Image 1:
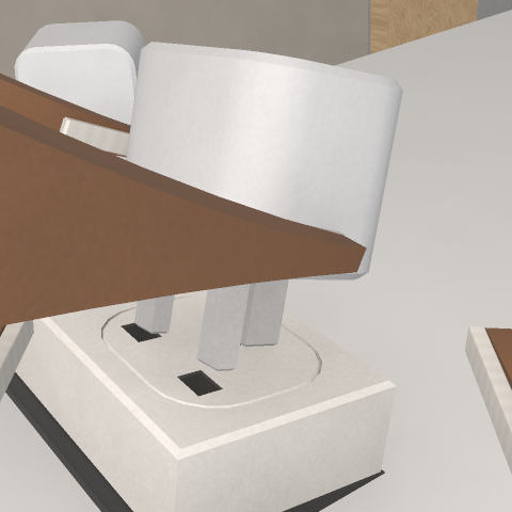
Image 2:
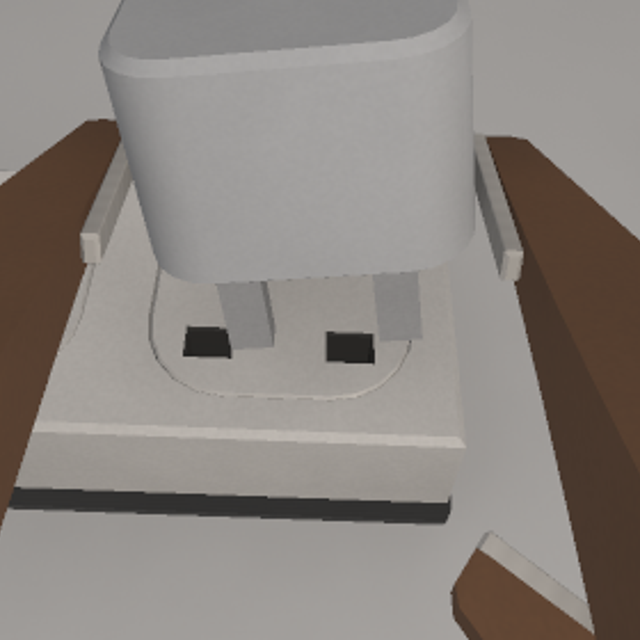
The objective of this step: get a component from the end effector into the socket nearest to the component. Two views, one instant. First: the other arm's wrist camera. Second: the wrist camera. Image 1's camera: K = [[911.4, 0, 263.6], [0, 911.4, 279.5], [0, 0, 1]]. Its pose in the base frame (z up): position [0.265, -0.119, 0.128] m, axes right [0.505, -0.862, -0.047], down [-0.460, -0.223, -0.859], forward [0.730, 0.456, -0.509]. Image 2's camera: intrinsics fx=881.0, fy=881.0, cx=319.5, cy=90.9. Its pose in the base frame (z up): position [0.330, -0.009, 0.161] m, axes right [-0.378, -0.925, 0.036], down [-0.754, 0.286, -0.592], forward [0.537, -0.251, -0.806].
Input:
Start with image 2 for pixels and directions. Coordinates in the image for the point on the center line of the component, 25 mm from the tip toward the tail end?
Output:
[310, 164]

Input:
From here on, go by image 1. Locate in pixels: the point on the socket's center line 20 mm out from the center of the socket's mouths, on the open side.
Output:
[217, 252]

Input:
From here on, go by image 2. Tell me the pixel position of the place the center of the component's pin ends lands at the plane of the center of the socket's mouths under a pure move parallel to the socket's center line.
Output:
[327, 305]

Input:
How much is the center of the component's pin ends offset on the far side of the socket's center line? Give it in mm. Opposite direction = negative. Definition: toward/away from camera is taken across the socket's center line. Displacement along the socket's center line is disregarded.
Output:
-2

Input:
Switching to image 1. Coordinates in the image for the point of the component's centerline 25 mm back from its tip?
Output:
[244, 215]

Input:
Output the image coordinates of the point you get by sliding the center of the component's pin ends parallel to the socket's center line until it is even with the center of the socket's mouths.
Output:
[222, 364]

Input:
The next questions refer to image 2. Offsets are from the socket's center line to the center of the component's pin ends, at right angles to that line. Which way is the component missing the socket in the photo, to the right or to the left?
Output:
It's missing it to the right.

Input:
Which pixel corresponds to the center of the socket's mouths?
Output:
[282, 292]

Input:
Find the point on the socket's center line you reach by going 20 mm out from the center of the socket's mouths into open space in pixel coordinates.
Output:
[284, 216]

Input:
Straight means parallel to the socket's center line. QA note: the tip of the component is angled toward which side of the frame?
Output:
Right

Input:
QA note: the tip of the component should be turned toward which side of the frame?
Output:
Left

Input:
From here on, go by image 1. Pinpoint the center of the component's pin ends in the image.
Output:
[224, 345]

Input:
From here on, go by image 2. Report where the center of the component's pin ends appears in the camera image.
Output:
[328, 290]

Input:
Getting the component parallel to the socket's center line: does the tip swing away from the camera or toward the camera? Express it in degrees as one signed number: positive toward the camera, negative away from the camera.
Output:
-12

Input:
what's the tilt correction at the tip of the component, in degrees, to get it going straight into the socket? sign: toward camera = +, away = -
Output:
-12°

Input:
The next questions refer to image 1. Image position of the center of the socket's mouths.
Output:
[210, 345]

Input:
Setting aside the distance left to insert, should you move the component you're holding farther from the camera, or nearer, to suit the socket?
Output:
Farther

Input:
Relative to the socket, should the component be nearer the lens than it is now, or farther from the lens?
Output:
Farther
